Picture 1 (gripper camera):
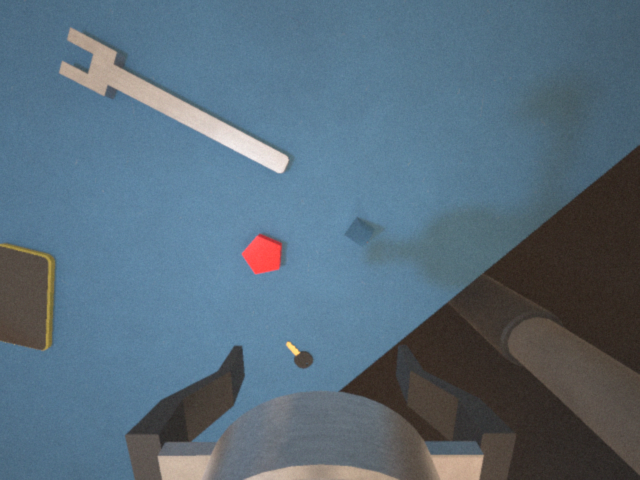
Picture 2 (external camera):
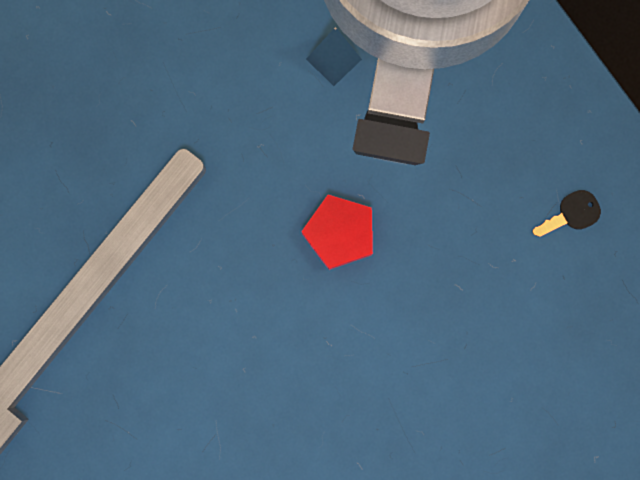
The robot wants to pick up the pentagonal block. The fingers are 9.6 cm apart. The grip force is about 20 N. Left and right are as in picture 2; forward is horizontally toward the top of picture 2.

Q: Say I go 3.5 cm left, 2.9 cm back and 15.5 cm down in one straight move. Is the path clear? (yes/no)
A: yes
